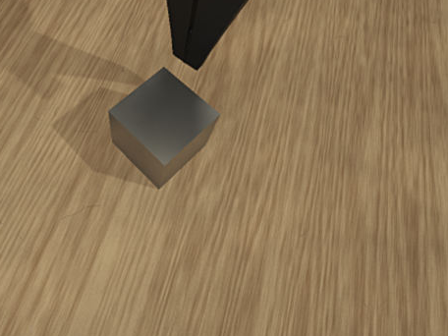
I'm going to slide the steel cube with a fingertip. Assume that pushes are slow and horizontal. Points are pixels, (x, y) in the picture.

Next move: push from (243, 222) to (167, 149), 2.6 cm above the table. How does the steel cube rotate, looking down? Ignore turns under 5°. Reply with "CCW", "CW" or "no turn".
CW
